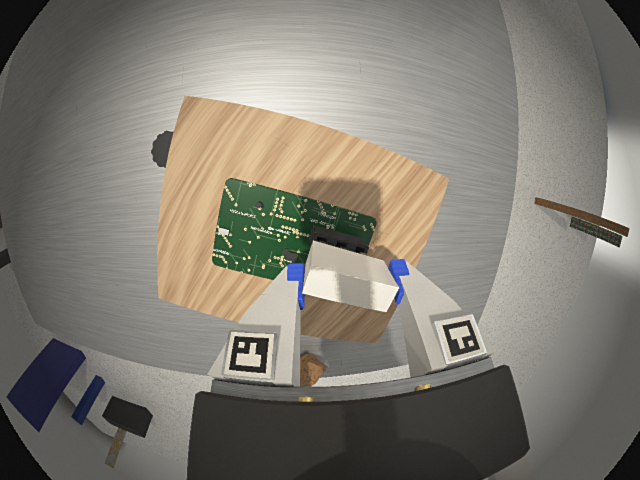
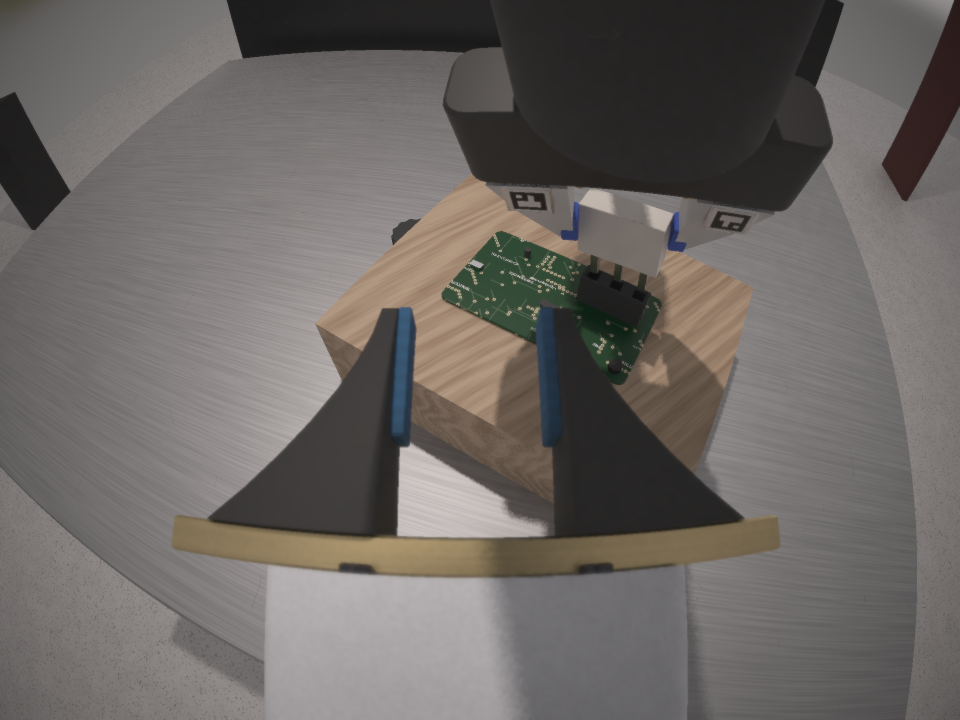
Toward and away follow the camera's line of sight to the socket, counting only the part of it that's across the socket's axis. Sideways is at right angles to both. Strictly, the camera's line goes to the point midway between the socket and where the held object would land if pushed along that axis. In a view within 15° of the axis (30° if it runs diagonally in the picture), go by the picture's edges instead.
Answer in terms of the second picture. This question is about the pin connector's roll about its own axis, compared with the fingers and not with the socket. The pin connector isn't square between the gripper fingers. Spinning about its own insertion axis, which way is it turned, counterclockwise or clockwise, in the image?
clockwise

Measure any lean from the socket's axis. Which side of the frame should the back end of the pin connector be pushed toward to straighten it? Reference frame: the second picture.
Right

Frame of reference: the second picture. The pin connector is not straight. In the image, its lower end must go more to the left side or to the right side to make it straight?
left

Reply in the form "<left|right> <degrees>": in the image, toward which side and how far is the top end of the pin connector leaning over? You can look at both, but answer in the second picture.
left 6
